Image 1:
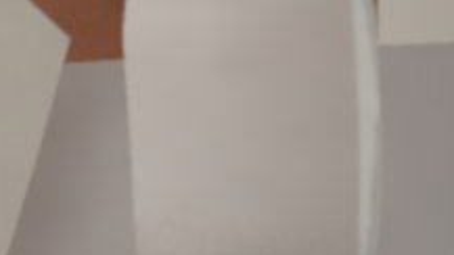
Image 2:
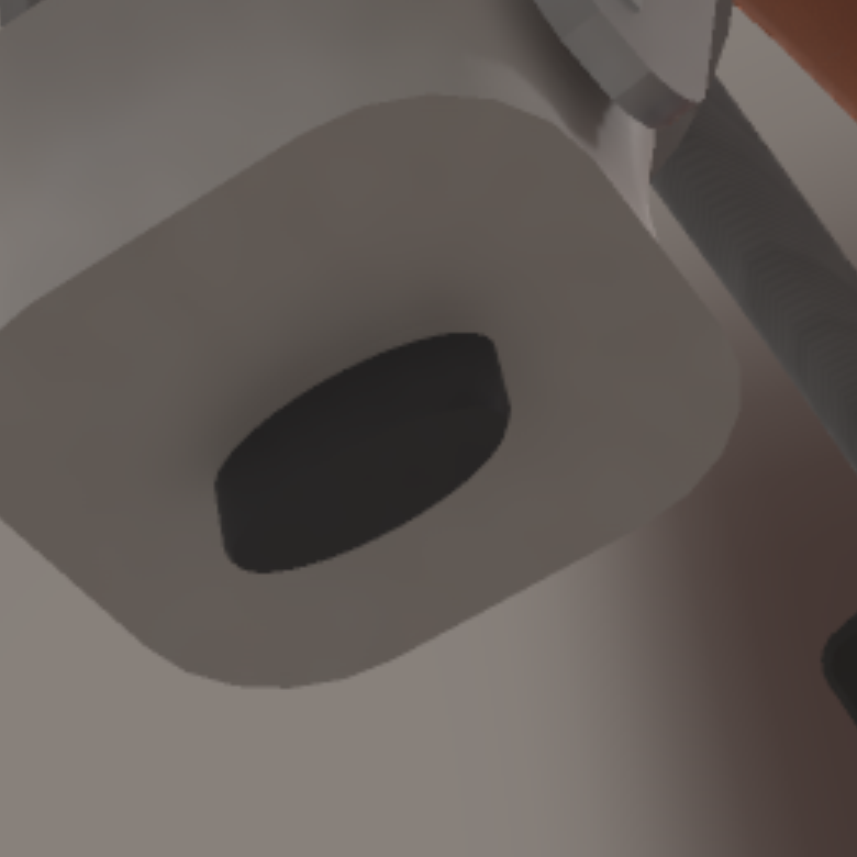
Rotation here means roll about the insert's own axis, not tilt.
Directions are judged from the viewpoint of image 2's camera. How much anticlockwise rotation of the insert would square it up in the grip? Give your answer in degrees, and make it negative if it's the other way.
8
